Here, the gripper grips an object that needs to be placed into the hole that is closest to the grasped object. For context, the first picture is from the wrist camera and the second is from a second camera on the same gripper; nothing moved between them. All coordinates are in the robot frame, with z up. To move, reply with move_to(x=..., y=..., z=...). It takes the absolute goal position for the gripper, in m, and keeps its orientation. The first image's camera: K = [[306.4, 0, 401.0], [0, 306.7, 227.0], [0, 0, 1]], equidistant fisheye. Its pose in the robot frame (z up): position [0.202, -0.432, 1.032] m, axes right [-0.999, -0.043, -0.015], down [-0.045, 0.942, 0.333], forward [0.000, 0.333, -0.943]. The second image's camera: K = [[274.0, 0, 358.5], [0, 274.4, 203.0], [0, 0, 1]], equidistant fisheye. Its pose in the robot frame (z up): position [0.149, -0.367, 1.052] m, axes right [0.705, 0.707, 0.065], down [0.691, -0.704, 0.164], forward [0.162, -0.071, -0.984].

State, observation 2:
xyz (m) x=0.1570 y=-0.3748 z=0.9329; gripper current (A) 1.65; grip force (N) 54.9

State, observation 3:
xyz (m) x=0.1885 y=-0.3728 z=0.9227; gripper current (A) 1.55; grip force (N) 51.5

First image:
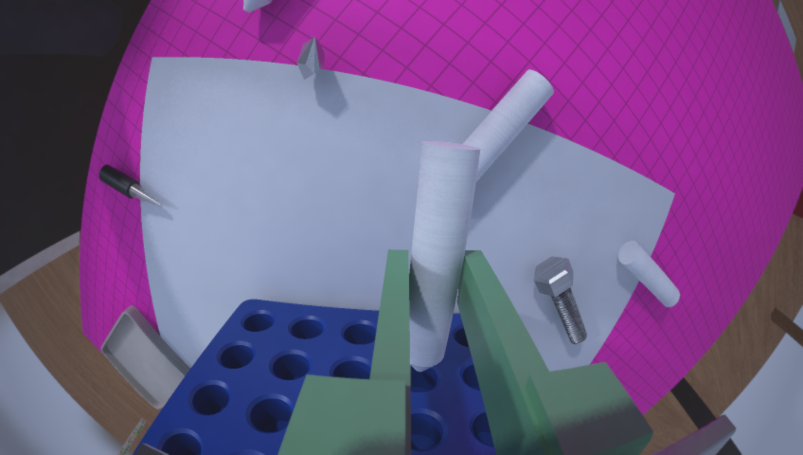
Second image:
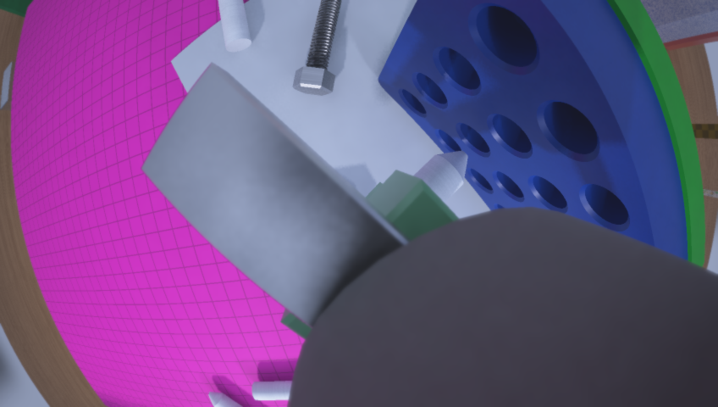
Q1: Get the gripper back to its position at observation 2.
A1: move_to(x=0.1570, y=-0.3748, z=0.9329)

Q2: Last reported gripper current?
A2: 1.55 A
